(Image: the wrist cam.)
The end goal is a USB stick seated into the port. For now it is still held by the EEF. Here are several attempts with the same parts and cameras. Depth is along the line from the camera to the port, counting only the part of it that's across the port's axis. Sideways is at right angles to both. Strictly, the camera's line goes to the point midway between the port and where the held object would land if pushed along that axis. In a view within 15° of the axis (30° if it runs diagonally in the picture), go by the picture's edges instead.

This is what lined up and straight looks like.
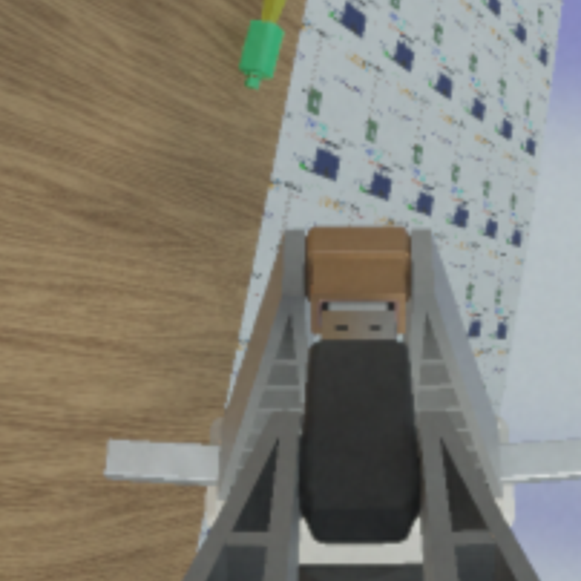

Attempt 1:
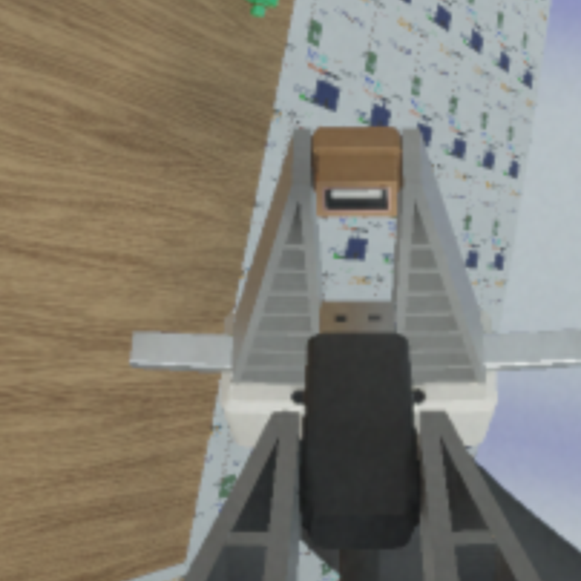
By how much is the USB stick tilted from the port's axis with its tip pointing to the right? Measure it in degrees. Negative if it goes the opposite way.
0
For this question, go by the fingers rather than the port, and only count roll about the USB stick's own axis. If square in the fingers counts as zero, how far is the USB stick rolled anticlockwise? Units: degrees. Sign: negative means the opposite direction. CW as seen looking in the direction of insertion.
0
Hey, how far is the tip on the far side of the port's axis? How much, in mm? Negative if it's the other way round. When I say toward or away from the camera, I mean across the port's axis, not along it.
-0.1
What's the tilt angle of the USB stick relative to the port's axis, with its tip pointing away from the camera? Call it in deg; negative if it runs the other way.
0

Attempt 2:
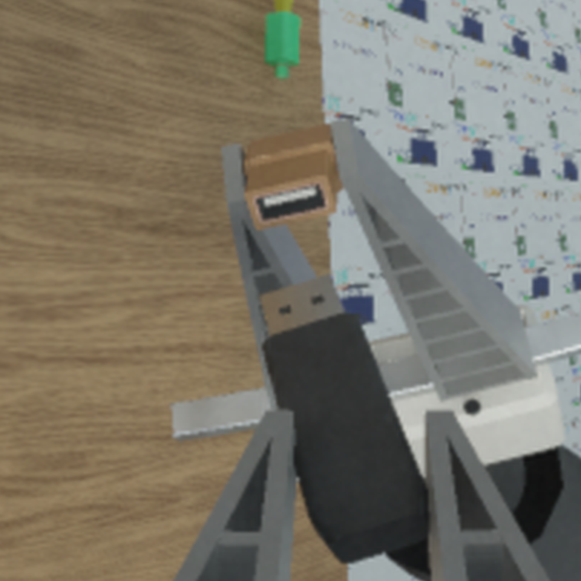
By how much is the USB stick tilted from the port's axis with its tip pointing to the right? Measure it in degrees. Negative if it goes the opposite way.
-14
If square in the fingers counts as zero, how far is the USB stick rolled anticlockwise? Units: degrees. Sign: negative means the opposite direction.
14
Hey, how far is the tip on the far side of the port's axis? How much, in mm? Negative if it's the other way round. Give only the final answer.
2.5
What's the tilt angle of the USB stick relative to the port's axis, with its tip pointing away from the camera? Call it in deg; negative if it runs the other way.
-8

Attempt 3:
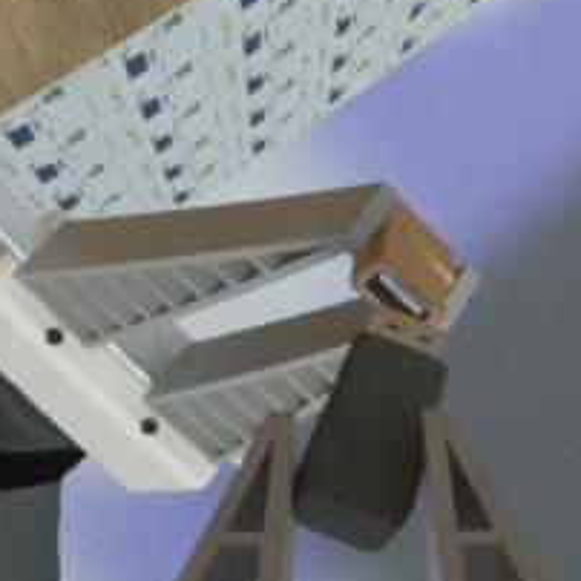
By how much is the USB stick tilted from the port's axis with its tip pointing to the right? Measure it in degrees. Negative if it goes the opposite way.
7
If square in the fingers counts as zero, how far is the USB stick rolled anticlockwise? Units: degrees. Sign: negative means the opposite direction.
-21
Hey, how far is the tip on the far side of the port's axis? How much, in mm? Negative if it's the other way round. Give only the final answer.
2.3
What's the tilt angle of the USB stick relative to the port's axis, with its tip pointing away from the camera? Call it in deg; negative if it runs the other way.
1

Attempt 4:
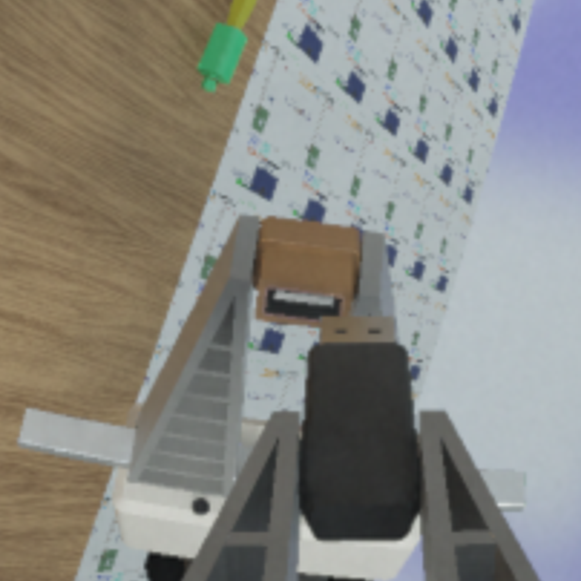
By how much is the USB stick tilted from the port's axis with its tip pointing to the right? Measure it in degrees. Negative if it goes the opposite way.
0
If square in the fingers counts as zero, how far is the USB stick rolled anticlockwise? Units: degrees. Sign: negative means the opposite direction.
0
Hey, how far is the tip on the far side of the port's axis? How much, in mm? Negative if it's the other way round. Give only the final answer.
1.5
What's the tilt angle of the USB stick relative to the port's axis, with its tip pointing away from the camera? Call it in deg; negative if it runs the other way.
0

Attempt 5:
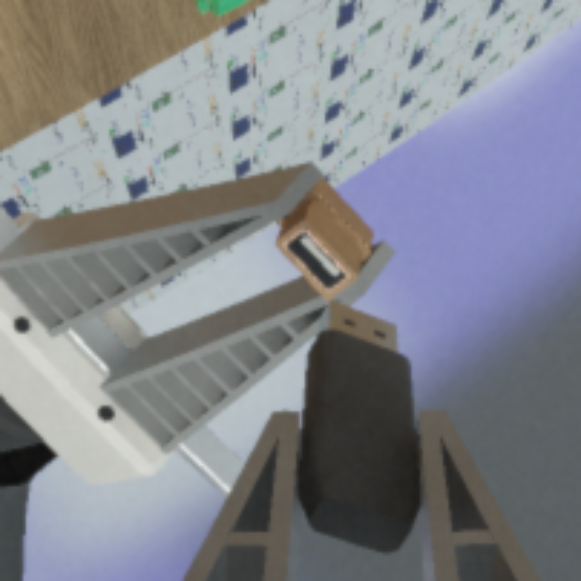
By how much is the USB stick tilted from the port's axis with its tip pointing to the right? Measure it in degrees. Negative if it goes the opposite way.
-5
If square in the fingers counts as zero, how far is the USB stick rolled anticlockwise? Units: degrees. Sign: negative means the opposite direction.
-25
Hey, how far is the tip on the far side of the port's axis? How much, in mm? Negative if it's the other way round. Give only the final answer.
-3.7
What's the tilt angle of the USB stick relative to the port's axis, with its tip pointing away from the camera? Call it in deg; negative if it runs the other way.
-4

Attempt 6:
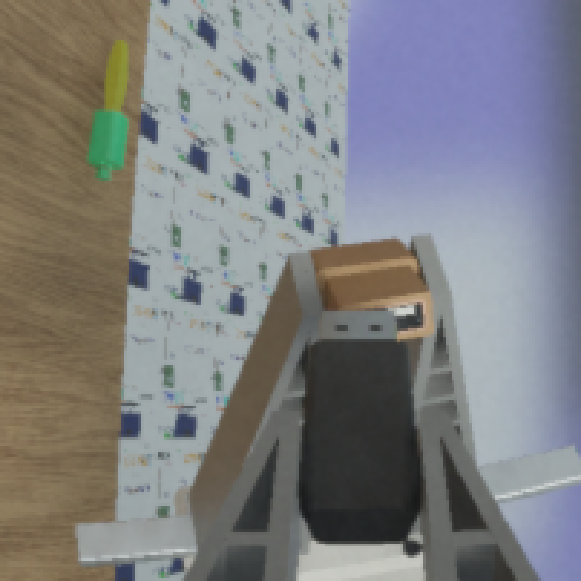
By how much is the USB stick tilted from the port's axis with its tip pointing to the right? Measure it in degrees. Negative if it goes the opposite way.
14
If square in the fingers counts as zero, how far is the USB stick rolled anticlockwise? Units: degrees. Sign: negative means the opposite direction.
0
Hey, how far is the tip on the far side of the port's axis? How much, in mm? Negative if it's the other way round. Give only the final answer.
-3.2

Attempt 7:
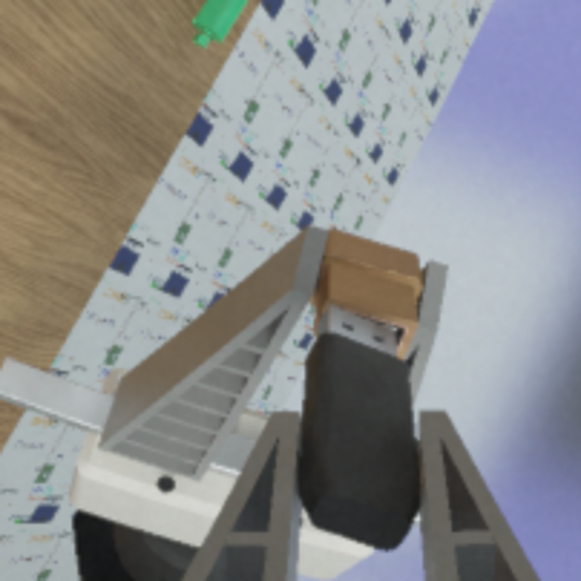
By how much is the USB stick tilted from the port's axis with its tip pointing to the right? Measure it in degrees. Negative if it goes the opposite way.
0
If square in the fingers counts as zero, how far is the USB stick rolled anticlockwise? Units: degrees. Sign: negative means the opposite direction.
-26
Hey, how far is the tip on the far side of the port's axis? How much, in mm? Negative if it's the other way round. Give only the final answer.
-0.6
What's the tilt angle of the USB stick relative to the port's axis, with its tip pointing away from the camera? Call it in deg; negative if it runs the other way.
2
